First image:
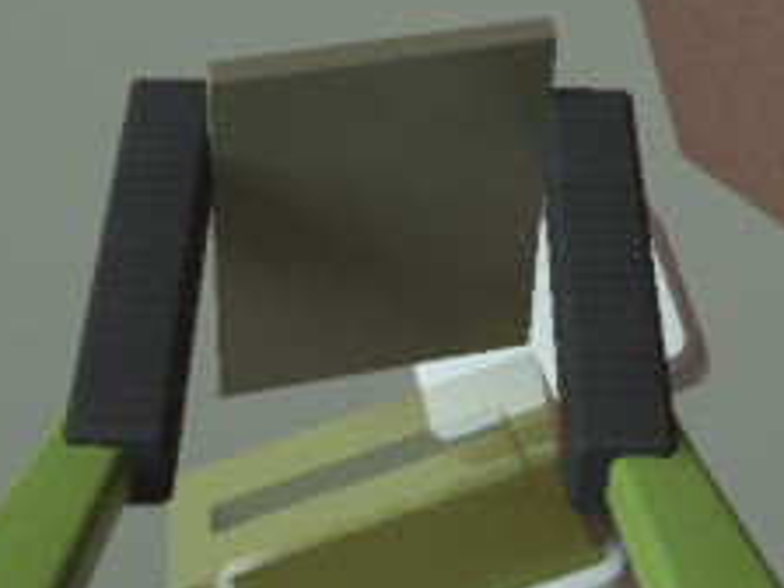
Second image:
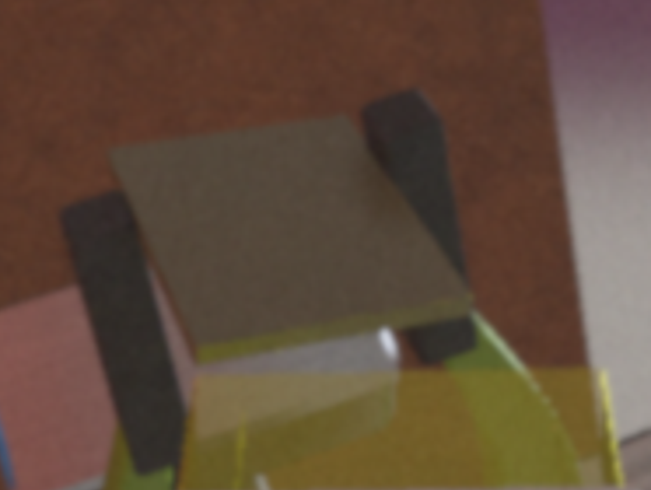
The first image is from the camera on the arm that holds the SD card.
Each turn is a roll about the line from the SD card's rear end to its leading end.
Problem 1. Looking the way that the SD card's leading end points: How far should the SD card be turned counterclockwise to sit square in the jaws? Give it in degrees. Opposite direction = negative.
-12
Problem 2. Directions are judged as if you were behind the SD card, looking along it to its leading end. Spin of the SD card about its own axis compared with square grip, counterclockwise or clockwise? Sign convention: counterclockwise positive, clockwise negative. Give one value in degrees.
12
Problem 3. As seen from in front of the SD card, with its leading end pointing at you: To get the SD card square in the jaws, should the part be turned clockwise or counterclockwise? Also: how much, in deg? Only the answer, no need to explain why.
counterclockwise, 12°
